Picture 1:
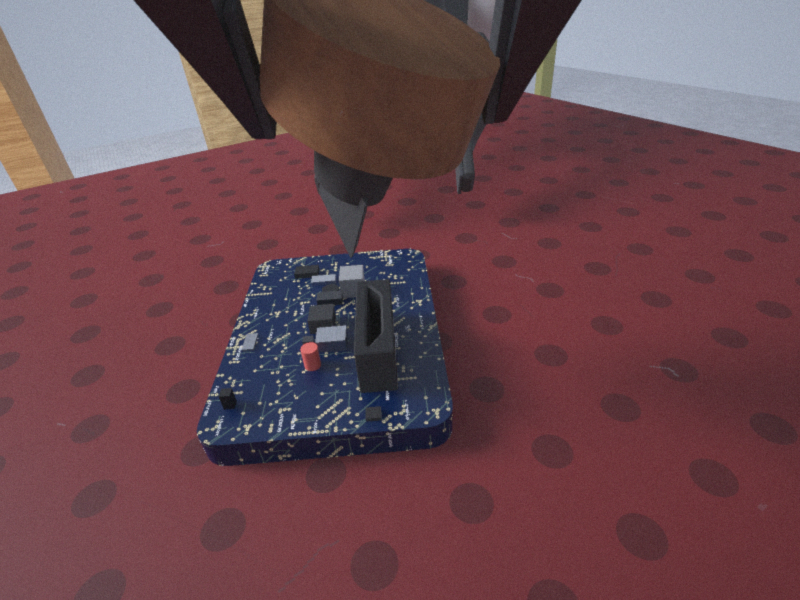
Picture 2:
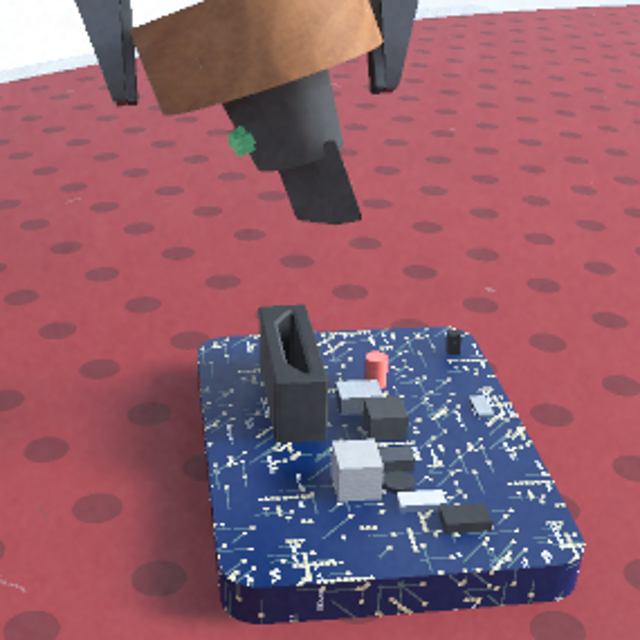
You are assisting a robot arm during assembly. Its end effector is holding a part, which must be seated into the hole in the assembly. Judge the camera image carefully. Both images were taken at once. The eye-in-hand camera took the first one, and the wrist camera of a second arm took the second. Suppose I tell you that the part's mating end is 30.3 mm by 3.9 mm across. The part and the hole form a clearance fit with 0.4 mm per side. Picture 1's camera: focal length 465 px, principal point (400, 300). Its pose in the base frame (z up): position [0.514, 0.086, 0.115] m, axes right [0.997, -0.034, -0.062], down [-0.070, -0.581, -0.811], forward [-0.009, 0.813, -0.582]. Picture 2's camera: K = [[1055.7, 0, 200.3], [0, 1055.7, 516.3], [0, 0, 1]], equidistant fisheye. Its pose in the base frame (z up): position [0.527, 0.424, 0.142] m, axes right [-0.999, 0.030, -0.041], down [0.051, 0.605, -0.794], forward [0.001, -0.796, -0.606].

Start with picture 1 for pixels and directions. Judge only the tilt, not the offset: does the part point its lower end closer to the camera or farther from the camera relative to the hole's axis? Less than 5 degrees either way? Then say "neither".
Farther
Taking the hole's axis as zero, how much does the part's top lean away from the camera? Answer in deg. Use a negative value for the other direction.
-12
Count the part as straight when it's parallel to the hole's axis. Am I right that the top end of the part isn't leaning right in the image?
No
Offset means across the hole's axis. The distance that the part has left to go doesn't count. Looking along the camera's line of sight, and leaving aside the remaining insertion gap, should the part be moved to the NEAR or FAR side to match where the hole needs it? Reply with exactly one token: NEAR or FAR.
NEAR
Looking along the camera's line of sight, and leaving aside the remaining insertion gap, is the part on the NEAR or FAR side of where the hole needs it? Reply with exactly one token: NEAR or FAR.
FAR
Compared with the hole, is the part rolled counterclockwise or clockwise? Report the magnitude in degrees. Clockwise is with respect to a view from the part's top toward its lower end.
21 degrees counterclockwise
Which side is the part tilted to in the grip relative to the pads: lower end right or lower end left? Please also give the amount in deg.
18 degrees left
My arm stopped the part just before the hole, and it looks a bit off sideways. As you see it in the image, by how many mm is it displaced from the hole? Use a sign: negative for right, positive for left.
+6.4 mm
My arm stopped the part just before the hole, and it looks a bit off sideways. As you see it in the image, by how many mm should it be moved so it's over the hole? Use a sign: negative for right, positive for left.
-6.4 mm
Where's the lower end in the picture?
(340, 223)
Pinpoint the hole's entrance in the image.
(373, 312)
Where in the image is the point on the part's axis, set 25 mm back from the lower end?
(357, 143)
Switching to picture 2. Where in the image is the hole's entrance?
(291, 340)
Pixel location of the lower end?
(322, 219)
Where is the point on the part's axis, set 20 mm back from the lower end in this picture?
(292, 135)
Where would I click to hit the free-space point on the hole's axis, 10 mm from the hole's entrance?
(291, 302)
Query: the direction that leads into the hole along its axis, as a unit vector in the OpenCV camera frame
[0.04, 0.79, 0.61]
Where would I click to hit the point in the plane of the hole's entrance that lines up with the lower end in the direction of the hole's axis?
(320, 342)
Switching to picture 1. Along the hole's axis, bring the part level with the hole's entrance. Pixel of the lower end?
(353, 310)
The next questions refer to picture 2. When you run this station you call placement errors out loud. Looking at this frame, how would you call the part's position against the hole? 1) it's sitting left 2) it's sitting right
2
